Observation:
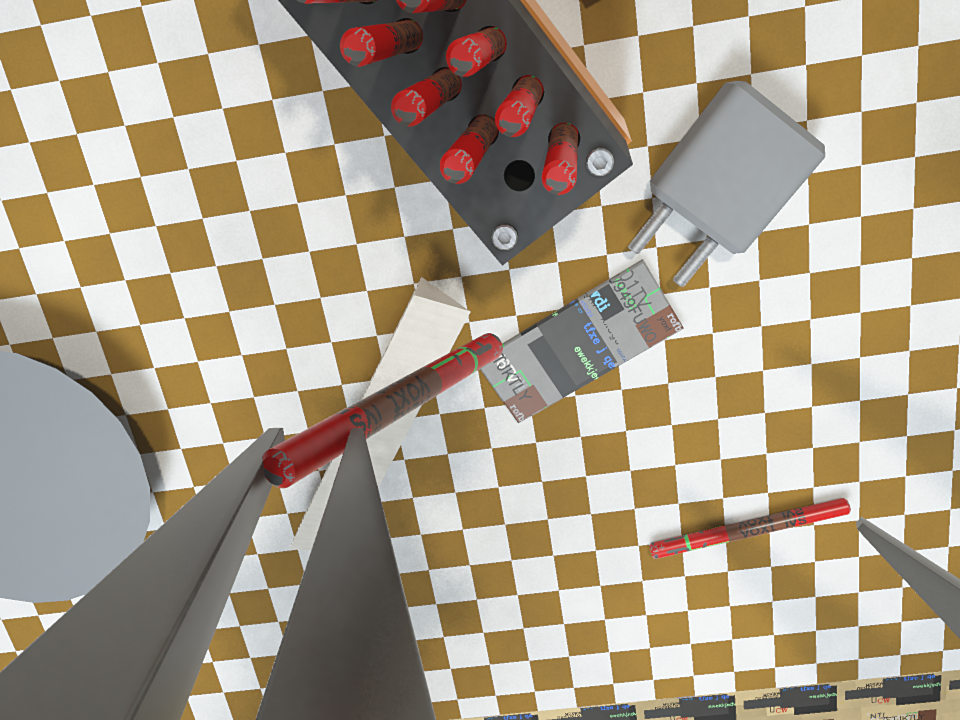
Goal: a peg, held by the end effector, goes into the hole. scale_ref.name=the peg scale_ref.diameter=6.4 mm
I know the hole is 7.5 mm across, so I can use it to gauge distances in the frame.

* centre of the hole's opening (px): (519, 175)
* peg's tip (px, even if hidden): (491, 345)
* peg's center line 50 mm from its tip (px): (369, 415)
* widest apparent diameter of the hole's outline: 32 px
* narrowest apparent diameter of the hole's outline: 31 px
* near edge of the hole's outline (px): (523, 160)
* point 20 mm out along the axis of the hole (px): (512, 194)
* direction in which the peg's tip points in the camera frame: [0.44, -0.26, 0.86]
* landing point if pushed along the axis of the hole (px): (501, 309)

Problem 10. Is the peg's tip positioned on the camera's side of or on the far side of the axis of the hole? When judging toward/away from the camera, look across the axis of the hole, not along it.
far side

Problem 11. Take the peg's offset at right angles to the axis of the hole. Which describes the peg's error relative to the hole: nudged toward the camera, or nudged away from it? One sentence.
It's nudged away from the camera.

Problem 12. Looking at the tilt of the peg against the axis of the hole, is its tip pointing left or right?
right

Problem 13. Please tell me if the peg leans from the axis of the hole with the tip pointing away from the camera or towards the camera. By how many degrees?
away, 2°
